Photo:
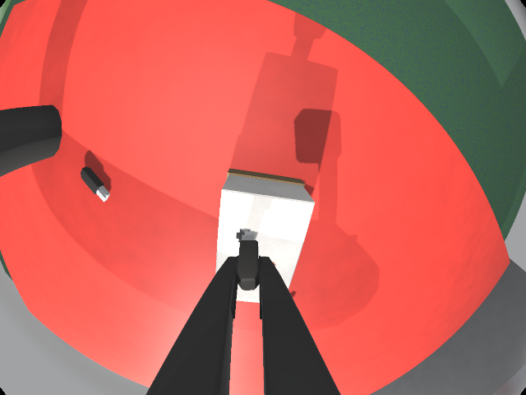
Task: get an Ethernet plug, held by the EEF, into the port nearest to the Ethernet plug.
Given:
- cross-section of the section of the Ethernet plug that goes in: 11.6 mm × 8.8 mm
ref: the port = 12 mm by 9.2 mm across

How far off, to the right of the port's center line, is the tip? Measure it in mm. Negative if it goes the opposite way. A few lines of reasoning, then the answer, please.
Tip at (249,237), port at (243,236)
Gap along the axis ≈ 0.2 mm
Pushed straight in, it lands at (249,237)
Its miss has a component of 5.8 px to the right
Scale that way ≈ 1.31 px/mm
Offset = 5.8 / 1.31 = 4.4 mm
So: 4.4
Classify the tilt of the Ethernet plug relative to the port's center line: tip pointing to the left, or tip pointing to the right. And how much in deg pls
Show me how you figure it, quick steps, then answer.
Tip at (249,237)
50 mm back along its center line: (248,284)
If it were straight, that would be at (248,284)
The difference has a component of 0.0 px to the right
At about 1.8 px/mm, that's 0.0 / 1.8 = 0.0 mm
Its back end leans asin(0.0 / 50) = 0° that way
So: 0°
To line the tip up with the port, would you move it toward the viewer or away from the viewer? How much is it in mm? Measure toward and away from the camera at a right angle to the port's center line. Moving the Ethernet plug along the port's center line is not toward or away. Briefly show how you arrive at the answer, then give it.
Tip at (249,237), port at (243,236)
Gap along the axis ≈ 0.2 mm
Pushed straight in, it lands at (249,237)
Its miss has a component of 0.8 px away from the viewer
Scale that way ≈ 1.11 px/mm
Offset = 0.8 / 1.11 = 0.7 mm
So: 0.7 mm toward
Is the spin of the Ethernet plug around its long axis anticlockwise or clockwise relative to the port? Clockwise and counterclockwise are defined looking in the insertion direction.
Anticlockwise
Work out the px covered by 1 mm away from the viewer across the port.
1.1
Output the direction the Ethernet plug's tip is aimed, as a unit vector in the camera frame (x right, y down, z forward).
[-0.04, -0.35, 0.94]
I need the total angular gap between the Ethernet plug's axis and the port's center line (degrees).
0
